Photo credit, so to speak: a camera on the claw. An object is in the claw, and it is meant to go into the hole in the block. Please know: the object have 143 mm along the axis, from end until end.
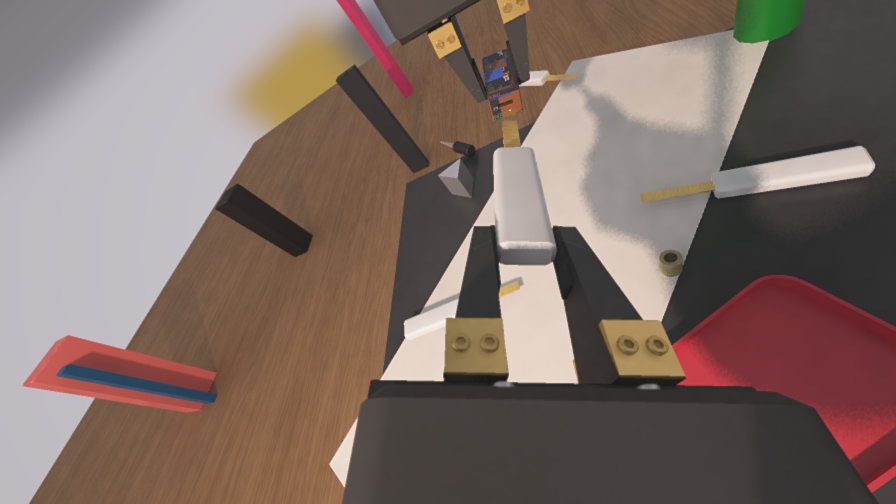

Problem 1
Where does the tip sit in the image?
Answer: (509, 121)
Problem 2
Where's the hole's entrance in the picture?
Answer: (505, 104)
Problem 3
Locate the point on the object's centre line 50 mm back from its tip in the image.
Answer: (513, 152)
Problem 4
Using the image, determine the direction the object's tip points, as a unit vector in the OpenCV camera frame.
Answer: [0.09, -0.68, 0.73]
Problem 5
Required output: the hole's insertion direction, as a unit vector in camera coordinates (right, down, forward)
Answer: [0.02, -0.76, 0.65]
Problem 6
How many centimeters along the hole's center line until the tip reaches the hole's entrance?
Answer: 2.35 cm
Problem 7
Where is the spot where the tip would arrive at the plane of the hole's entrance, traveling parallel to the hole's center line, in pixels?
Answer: (506, 106)
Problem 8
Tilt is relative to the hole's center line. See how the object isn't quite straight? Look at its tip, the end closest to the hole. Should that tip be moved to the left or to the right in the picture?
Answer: Left
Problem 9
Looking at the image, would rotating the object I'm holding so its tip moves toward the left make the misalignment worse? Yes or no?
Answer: No
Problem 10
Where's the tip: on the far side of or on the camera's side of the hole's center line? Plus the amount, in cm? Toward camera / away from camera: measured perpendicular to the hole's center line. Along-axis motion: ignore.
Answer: far side, 0.18 cm
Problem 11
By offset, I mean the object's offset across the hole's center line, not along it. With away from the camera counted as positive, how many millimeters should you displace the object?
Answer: -1.8 mm
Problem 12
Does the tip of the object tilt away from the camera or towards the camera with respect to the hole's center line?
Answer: away
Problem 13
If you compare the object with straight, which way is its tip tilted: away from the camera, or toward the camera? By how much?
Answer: Away from the camera, 7 degrees
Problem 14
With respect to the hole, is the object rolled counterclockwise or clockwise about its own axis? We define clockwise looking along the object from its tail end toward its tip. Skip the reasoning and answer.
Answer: clockwise
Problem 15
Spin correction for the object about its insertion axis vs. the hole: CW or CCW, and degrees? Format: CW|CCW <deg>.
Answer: CCW 16
